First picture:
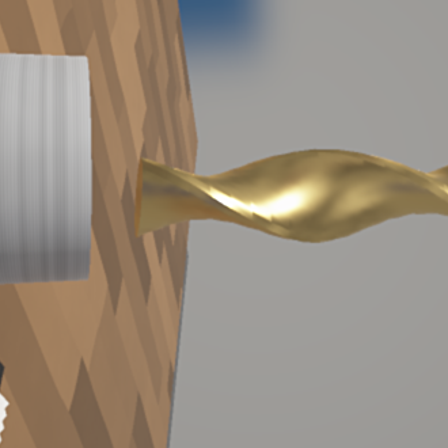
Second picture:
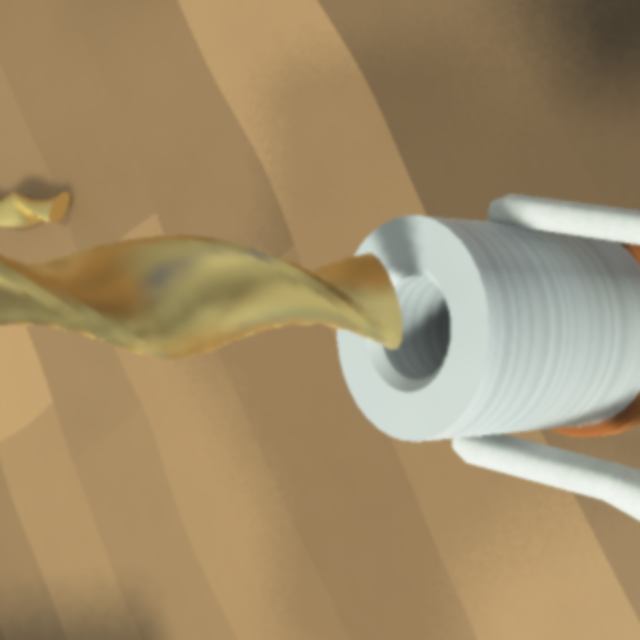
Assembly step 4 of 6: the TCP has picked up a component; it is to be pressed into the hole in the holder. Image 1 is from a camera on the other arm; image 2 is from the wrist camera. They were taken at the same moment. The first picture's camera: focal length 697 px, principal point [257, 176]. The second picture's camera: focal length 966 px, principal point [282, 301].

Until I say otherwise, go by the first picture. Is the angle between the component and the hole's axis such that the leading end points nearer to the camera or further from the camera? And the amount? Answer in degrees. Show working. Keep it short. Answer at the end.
Leading end at [138, 198]
30 mm back along its center line: [378, 194]
If it were straight, that would be at [378, 195]
The difference has a component of 0.4 px further from the camera
At about 3.48 px/mm, that's 0.4 / 3.48 = 0.1 mm
Its back end leans asin(0.1 / 30) = 0° that way
So: 0°
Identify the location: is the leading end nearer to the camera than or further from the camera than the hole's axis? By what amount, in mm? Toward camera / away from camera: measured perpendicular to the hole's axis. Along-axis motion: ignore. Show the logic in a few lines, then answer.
The first picture: leading end at [138, 198], hole at [86, 168]
The second picture: leading end at [380, 300], hole at [405, 327]
Let g be the gap along the axis, d the offset away from the first picture's camera, and s the offset downward in the first picture
s ≈ 3.5 mm
In the first picture it looks 5.7 mm out along the axis: 1.0 g - 0.04 d = 5.7
In the second picture it looks 2.6 mm out along the axis: 0.75 g + 0.65 d - 0.16 s = 2.6
Solving: g = 5.6 mm, d = -1.6 mm
So: nearer, 1.6 mm
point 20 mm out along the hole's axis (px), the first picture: [255, 168]
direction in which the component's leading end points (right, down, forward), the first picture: [-0.96, 0.01, -0.28]
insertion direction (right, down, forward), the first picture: [-0.96, 0.01, -0.27]
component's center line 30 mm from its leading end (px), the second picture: [122, 296]
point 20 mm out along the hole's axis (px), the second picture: [255, 328]
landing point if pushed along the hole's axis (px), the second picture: [420, 300]
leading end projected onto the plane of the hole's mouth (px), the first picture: [87, 199]
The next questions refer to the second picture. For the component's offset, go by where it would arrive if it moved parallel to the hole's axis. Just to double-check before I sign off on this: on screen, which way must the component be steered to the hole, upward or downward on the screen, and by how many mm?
Downward, 3.0 mm
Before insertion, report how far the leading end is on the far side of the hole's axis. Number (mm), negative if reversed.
-2.4
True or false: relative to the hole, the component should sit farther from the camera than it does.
True
